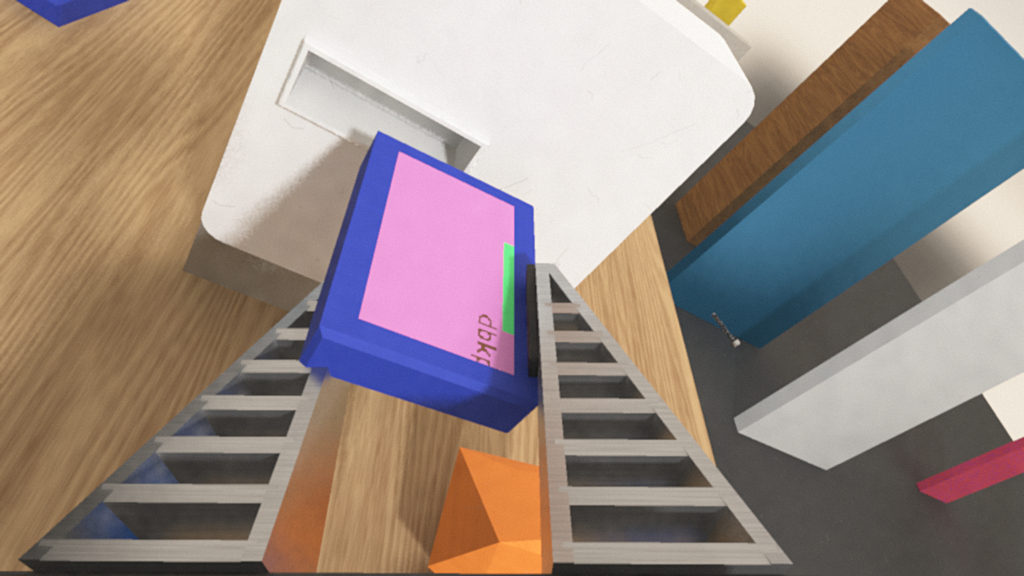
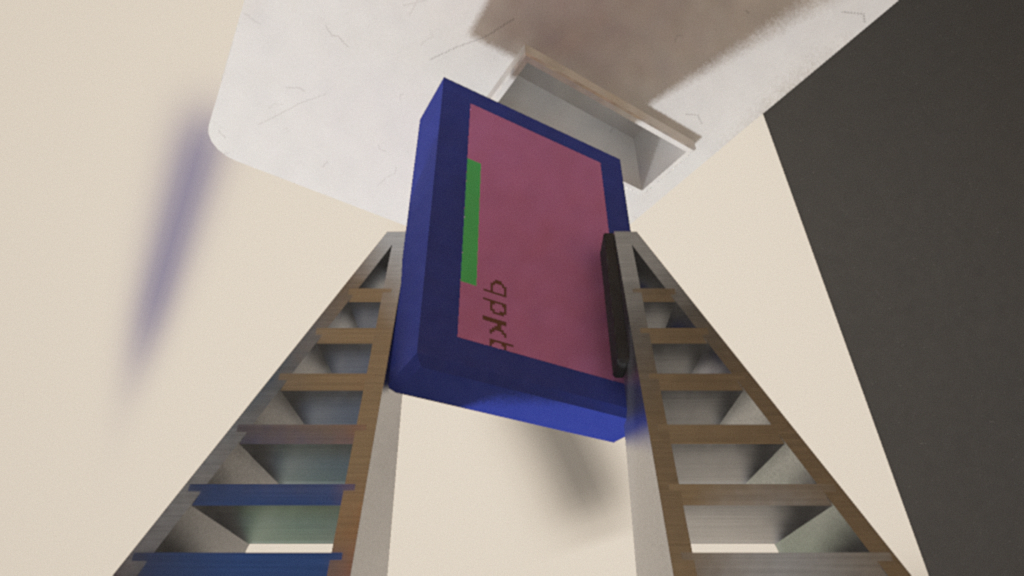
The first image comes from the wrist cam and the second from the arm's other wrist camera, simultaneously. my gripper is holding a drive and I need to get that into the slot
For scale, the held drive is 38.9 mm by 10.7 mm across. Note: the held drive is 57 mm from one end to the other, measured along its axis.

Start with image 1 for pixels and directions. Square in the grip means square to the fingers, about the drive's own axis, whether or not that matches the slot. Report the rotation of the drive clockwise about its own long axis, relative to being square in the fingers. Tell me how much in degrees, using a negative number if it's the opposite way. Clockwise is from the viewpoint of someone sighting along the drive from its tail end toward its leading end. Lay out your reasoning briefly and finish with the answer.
Across its leading end, its midline runs from (374, 148) to (517, 216)
Square in the fingers, that would run from (369, 183) to (529, 185)
So it's rolled about 30° clockwise
So: 30
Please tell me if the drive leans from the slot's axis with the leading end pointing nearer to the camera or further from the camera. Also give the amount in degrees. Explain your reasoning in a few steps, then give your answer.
If it were straight, the drive would be seen about 36° from end-on
It's seen about 36° from end-on
Its tail end leans 36 - 36 = 0°
So: 0°
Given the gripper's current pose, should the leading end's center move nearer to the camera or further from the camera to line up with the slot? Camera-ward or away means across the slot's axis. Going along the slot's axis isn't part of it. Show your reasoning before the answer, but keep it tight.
Image 1: leading end at (449, 184), slot at (386, 125)
Image 2: leading end at (523, 136), slot at (590, 133)
Let g be the gap along the axis, d the offset away from image 1's camera, and s the offset to the right in image 1
s ≈ 16.6 mm
In image 1 it looks 8.0 mm out along the axis: 0.53 g + 0.85 d - 0.09 s = 8.0
In image 2 it looks -1.4 mm out along the axis: 0.66 g - 0.68 d - 0.33 s = -1.4
Solving: g = 10.8 mm, d = 4.5 mm
So: nearer
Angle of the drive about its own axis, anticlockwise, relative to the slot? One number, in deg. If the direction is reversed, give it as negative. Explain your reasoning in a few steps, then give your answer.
Across its leading end, its midline runs from (374, 148) to (517, 216)
Matched to the slot, that would run from (375, 146) to (515, 218)
So it's rolled about 2° anticlockwise
So: 2
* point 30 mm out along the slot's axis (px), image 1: (363, 204)
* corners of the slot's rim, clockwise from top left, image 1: (308, 49), (481, 146), (451, 188), (285, 103)
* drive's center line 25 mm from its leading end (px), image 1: (440, 257)
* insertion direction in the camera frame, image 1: [0.00, -0.70, 0.71]
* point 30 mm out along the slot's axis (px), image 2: (602, 240)
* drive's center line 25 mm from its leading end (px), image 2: (525, 234)
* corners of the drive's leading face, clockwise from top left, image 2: (447, 80), (611, 156), (587, 183), (428, 113)
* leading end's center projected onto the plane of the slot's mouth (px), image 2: (522, 100)
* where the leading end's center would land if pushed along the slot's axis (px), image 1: (452, 158)
